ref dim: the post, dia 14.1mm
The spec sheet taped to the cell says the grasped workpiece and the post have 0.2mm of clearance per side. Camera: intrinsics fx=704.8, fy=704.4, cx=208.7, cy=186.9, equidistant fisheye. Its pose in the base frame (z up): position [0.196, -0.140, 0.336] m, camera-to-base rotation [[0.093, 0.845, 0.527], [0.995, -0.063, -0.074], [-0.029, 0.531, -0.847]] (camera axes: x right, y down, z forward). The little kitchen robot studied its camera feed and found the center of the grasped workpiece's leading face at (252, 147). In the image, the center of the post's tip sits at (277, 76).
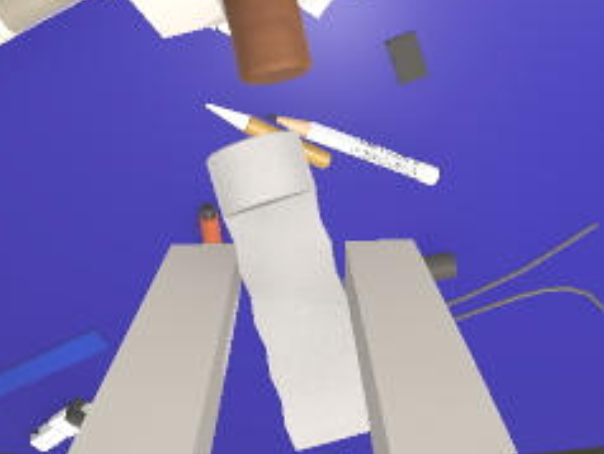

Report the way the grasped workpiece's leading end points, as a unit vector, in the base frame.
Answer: [-0.74, -0.23, -0.63]

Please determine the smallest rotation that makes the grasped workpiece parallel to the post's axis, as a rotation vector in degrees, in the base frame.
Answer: [3, 5, -5]

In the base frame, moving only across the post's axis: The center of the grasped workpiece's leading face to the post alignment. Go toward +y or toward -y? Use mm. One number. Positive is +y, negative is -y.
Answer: 7.1

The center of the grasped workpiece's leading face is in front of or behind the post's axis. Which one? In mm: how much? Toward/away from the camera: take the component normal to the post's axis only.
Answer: Hard to tell from this view: somewhere between 2.0 mm in front and 8.0 mm behind. I'd look again from closer, or from another side.

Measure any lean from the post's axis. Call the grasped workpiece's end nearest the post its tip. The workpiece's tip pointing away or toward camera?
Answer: away
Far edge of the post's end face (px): (277, 82)
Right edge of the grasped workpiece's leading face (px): (298, 132)
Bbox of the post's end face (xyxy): [245, 67, 308, 85]
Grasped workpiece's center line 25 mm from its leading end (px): (290, 272)
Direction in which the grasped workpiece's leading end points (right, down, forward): [-0.28, -0.95, 0.16]
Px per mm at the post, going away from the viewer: 1.1
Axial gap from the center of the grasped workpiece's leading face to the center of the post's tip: 11.7 mm
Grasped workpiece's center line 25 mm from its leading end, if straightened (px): (277, 275)
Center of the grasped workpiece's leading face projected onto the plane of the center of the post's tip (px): (240, 88)
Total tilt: 7.6 deg
